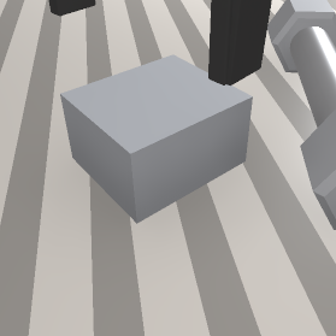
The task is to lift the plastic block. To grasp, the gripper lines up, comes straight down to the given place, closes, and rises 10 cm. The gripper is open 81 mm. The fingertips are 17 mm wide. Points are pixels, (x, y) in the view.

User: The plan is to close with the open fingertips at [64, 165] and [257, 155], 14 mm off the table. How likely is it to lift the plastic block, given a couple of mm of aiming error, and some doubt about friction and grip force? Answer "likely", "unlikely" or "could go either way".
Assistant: unlikely
